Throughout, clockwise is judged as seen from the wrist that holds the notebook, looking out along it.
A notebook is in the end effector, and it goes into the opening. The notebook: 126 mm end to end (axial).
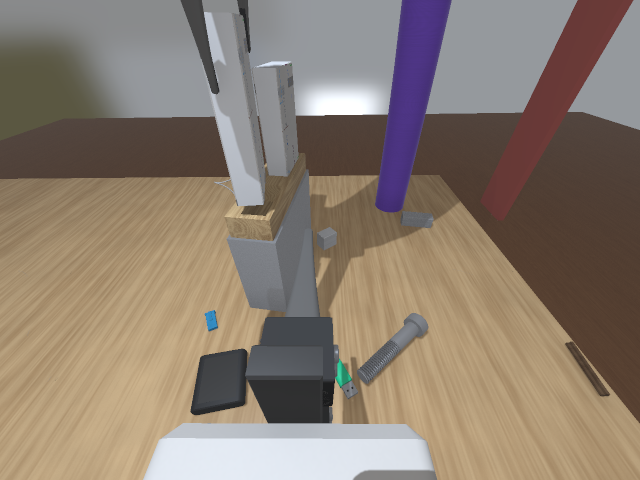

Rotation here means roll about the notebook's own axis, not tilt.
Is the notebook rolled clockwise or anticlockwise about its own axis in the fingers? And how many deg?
16° anticlockwise
